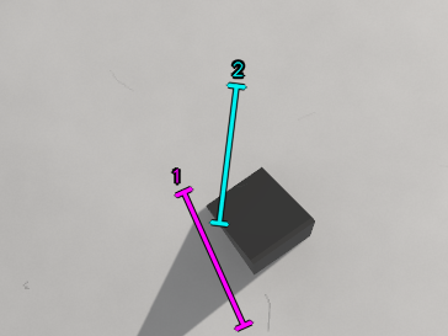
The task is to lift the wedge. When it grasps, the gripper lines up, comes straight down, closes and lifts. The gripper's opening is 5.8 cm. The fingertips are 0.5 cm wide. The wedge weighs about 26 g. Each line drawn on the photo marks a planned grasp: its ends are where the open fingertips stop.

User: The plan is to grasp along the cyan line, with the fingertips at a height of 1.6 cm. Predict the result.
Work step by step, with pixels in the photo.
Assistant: Open fingertips: (219, 223) and (236, 86)
Way in: a finger hits the wedge at (222, 225).
Answer: A finger hits the wedge on the way in.
